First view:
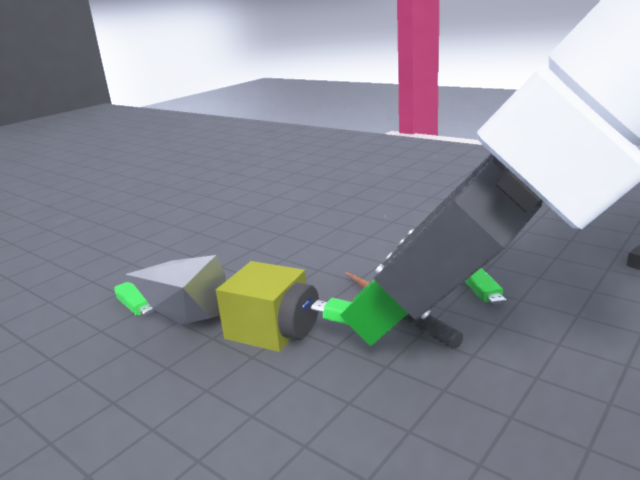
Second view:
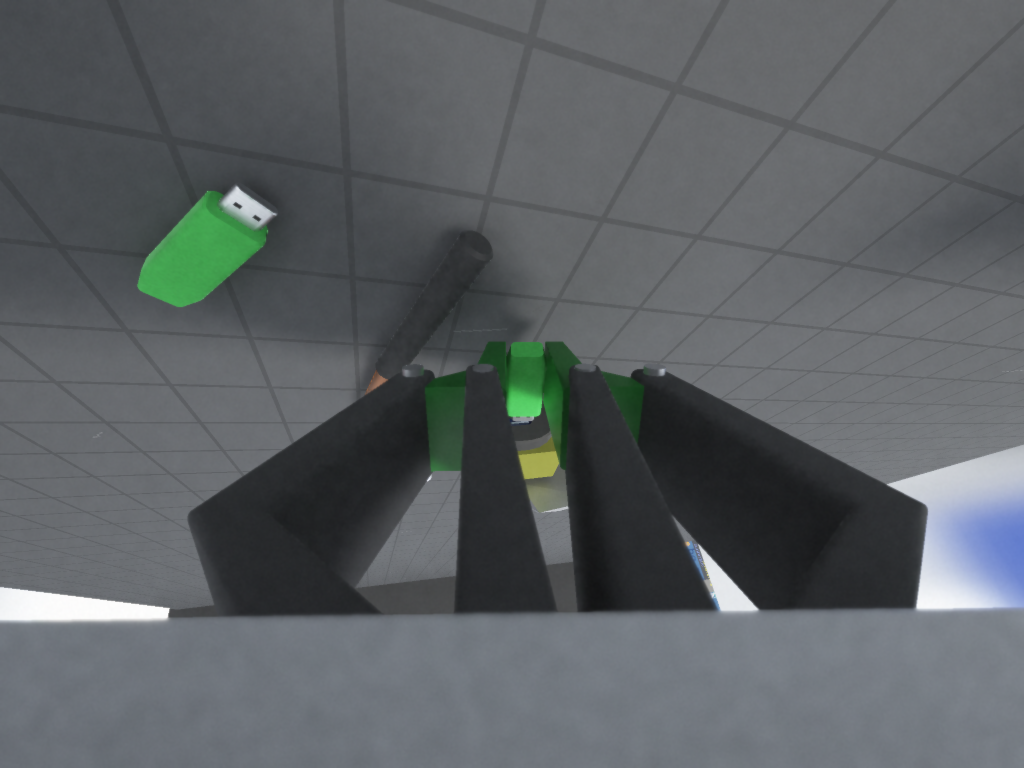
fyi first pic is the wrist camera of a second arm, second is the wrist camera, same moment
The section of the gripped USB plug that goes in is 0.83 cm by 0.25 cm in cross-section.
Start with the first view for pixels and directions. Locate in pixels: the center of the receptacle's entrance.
(306, 304)
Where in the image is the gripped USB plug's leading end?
(314, 304)
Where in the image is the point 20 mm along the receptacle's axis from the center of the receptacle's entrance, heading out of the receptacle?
(343, 311)
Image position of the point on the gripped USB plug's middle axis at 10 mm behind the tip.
(333, 309)
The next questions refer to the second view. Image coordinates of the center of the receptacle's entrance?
(520, 421)
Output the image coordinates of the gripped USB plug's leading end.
(522, 418)
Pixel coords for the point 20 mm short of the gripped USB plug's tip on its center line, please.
(524, 387)
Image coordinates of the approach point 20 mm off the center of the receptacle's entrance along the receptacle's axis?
(525, 396)
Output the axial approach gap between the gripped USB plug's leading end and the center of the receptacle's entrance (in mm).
4.6
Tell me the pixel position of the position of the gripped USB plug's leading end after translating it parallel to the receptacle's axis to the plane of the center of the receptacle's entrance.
(521, 423)
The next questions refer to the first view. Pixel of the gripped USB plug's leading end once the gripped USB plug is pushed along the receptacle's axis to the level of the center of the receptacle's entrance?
(306, 303)
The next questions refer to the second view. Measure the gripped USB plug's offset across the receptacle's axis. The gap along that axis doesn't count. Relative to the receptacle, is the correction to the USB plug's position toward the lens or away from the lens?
Away from the lens
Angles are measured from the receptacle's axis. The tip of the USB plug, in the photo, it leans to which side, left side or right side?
right
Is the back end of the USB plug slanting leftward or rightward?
It slants leftward.
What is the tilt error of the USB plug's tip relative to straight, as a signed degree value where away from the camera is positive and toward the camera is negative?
-4°
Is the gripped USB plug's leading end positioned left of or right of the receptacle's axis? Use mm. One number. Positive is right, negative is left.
0.7
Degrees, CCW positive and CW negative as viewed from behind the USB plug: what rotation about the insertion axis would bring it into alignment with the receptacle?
7°
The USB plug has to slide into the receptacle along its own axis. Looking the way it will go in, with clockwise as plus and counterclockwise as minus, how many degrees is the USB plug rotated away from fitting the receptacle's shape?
+7°
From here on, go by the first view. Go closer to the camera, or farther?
Farther.
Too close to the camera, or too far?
Too close.
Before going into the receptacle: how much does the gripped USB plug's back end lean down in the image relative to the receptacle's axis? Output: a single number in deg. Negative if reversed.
3
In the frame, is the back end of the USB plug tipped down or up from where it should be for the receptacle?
down
